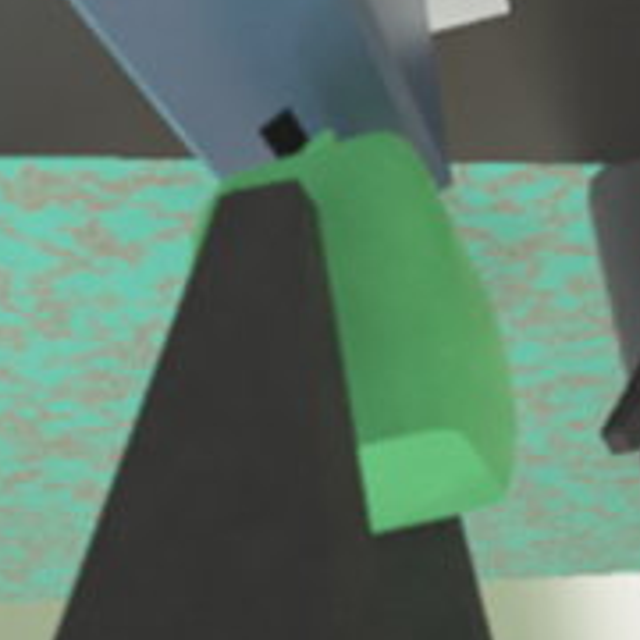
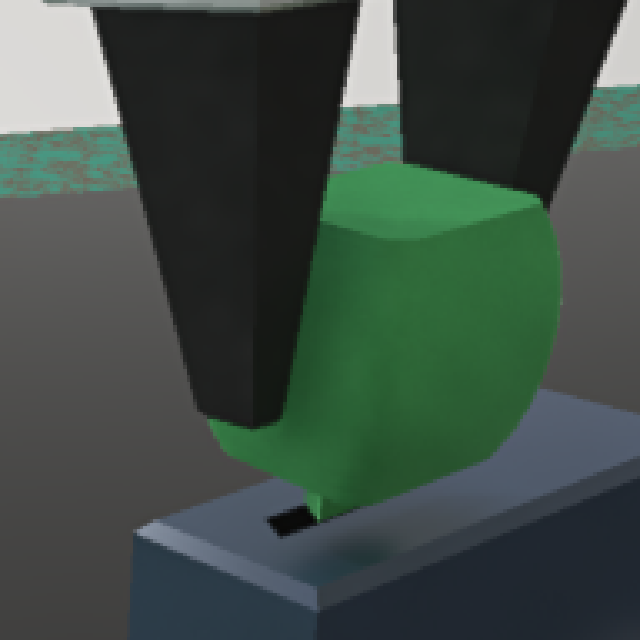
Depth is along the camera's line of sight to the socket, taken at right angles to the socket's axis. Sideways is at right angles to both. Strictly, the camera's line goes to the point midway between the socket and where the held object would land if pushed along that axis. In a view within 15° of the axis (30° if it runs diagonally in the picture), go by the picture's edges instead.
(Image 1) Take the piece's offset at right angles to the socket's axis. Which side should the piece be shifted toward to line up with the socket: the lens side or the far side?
the far side
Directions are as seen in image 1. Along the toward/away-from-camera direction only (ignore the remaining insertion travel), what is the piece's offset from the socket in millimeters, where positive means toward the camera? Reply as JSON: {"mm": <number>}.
{"mm": 1.4}
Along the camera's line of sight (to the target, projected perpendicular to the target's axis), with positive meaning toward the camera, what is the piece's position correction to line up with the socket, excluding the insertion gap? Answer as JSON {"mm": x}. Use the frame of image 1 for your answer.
{"mm": -1.4}
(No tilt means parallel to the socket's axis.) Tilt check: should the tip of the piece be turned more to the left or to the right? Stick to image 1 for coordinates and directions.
right
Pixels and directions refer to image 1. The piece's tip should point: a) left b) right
b
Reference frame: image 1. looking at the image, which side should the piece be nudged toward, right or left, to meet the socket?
left
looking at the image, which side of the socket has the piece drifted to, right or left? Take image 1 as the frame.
right
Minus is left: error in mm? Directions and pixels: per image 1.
4.1 mm
